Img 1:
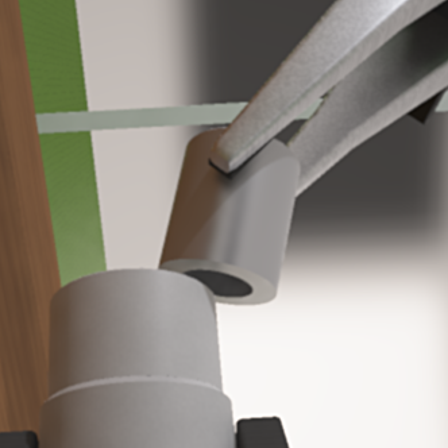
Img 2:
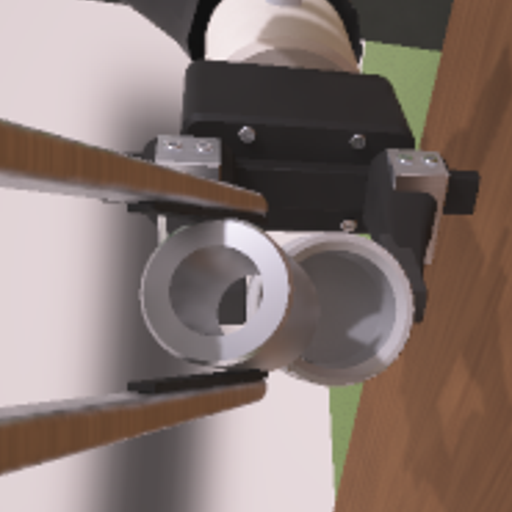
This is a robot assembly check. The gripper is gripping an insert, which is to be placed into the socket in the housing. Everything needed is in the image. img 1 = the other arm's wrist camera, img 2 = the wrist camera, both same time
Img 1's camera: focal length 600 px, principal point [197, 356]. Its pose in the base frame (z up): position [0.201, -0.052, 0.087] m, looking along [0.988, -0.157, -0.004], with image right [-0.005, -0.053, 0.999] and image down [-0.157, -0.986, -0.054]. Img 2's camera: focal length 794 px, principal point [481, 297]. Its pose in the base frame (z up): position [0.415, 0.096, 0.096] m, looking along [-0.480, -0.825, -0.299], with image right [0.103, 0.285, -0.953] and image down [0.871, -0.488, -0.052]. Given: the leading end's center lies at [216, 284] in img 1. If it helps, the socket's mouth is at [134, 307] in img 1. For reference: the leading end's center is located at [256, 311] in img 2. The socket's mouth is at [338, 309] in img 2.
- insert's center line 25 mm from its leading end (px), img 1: [238, 181]
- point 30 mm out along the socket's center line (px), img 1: [129, 188]
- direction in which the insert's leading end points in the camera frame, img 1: [-0.20, 0.96, -0.21]
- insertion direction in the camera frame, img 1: [0.07, 0.94, -0.34]
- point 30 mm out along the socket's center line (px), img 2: [362, 312]
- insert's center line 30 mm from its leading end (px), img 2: [216, 290]
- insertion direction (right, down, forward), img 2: [-0.32, 0.00, 0.95]
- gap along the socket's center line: 4.6 mm
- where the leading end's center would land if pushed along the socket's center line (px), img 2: [255, 311]
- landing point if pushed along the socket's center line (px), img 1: [218, 303]

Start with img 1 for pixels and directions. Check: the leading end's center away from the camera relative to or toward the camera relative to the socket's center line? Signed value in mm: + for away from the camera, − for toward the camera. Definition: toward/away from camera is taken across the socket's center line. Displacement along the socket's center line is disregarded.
0.7

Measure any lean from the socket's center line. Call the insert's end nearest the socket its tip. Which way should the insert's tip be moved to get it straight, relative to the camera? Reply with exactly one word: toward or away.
toward

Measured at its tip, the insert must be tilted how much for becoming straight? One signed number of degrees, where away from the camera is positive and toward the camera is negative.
-8°

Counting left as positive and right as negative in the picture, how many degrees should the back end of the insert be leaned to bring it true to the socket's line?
16°

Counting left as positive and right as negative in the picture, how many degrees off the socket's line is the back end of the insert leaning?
-16°

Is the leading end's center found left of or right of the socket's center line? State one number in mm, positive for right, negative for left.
18.1

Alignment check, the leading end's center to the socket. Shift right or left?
left
